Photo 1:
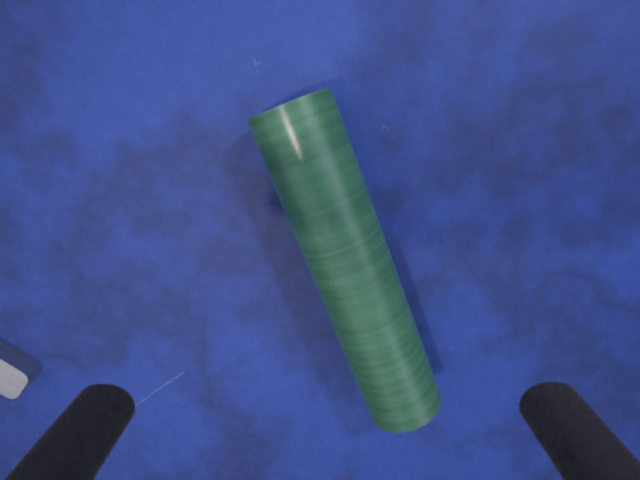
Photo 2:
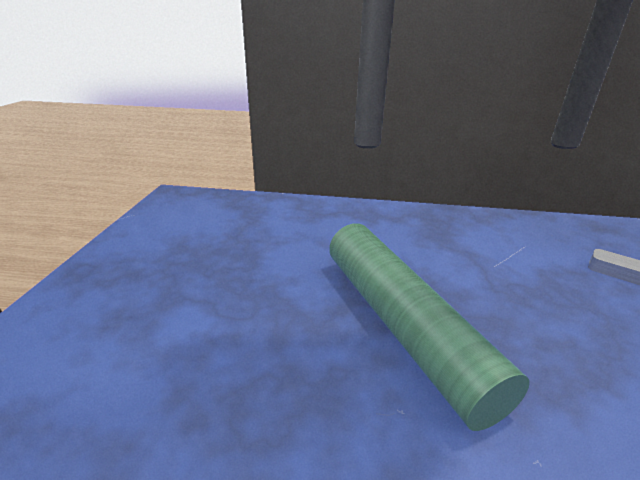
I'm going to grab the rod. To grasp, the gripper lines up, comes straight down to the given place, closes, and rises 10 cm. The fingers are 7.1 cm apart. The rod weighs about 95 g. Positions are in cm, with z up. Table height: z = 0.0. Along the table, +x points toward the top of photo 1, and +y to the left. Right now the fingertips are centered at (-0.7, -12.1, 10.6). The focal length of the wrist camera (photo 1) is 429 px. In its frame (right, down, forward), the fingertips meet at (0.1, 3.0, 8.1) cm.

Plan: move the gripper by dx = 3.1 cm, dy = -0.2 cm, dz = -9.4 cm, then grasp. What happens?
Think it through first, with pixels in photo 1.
Open fingertips: (236, 169) and (424, 167)
Their height above the table: 1.2 cm
Way in: clear.
The fingers overlap it by 2.0 cm from their tips.
Width at the pads: 3.3 cm
Once gripped, the pads press on it about 20° from head-on.
Weight: about 95 g
Center of mass: (353, 270), 4.2 cm horizontally from the middle of where it's gripped
The pads can hold that.
Answer: It's held firmly, and lifts cleanly.
